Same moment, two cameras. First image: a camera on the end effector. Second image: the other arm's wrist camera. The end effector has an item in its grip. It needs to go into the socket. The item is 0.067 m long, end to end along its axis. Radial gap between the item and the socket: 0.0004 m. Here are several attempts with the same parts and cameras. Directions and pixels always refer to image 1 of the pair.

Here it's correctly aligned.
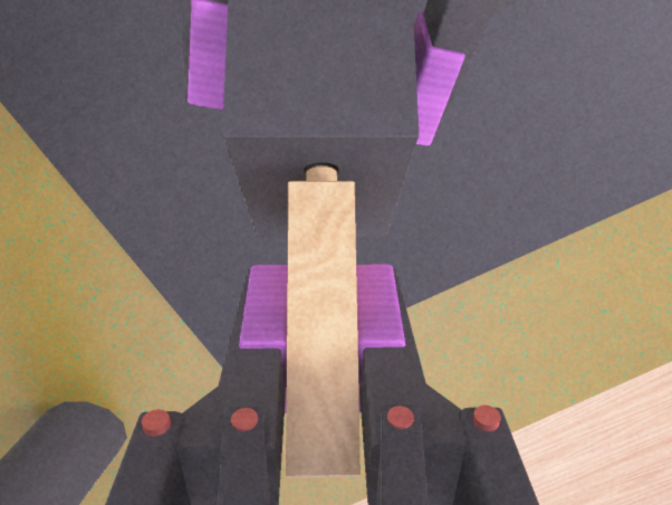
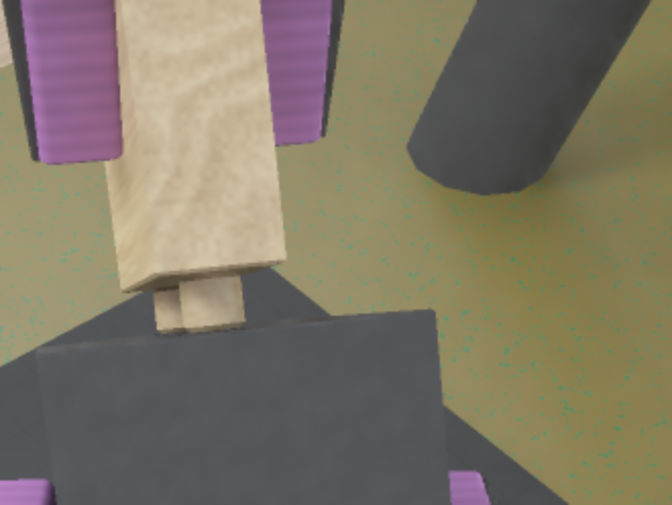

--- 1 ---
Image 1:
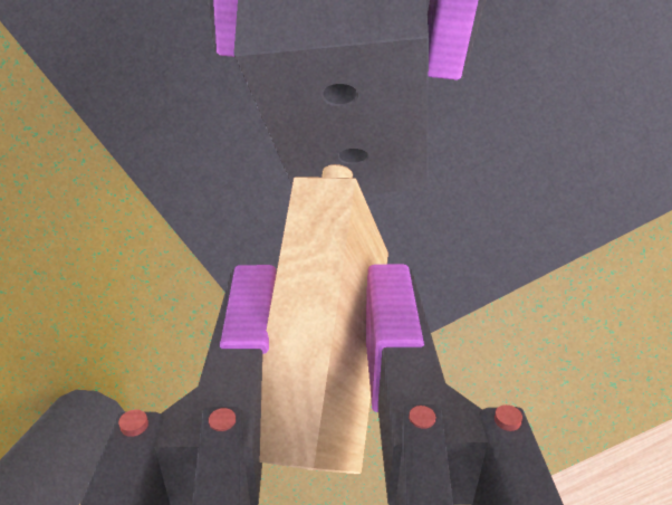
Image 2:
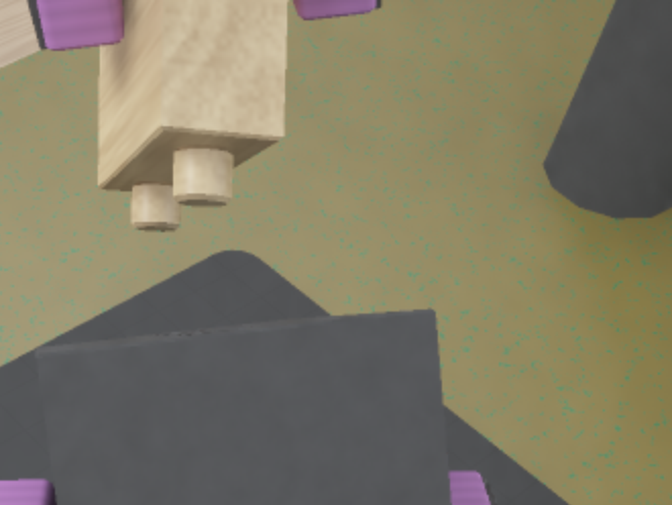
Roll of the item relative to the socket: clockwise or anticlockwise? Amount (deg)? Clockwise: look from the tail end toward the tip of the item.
5 deg anticlockwise
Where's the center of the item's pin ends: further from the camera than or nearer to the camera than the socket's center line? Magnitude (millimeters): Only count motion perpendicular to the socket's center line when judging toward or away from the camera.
8.1 mm further
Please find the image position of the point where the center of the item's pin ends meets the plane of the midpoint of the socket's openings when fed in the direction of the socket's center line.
(350, 145)
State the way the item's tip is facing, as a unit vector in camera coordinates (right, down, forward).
[0.14, -0.94, 0.31]
